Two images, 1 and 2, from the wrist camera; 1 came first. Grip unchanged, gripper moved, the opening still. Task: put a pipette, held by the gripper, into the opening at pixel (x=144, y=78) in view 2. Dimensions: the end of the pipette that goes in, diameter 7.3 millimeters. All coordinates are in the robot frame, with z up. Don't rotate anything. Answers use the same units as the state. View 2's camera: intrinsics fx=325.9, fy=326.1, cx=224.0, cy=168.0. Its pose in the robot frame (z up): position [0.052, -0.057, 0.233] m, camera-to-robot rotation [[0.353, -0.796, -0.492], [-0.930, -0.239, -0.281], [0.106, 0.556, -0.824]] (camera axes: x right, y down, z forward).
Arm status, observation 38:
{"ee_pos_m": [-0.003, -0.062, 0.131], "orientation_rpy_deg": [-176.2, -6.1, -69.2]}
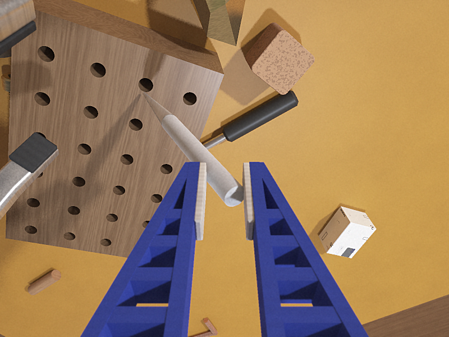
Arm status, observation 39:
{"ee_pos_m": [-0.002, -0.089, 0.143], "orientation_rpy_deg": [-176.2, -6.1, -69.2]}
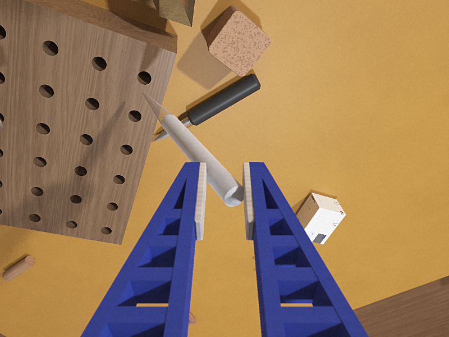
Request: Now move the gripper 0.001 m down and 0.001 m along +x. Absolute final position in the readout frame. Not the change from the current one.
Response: [-0.001, -0.089, 0.142]

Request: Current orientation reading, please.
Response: [-176.2, -6.1, -69.2]

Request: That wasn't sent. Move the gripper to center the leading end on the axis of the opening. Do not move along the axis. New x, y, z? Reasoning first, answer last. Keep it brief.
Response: Now at [-0.002, -0.089, 0.143]
Move by [0.003, 0.002, 0.000]
x: -0.002 + 0.003 = 0.001
y: -0.089 + 0.002 = -0.087
z: 0.143 + 0.000 = 0.143
Answer: [0.001, -0.087, 0.143]
